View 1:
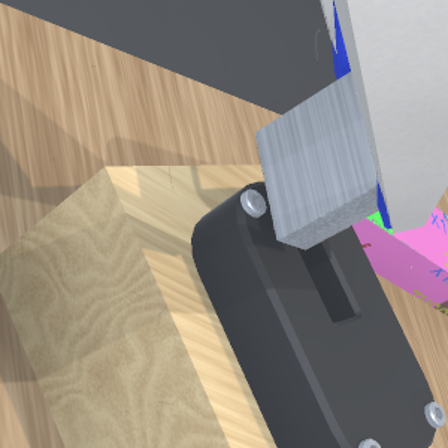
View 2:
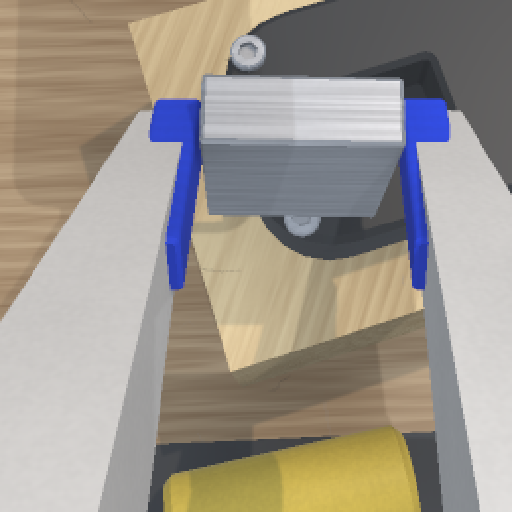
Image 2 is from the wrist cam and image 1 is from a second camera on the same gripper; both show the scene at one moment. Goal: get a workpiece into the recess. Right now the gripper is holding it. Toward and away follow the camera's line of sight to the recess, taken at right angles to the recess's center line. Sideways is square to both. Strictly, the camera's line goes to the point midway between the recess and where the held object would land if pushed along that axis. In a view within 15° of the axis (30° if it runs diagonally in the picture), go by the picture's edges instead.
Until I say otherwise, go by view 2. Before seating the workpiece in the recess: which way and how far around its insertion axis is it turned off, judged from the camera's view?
clockwise 18°
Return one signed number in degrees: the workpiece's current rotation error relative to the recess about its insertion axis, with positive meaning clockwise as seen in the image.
18
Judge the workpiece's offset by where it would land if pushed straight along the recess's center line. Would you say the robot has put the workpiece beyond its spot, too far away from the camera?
No
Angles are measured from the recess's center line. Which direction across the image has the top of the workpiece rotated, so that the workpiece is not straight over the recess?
Right
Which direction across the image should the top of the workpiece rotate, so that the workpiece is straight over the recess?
Left
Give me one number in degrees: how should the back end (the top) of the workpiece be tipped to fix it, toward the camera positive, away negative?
+3°
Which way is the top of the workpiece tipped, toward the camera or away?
away
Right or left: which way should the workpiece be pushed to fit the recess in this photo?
It should be pushed to the right.
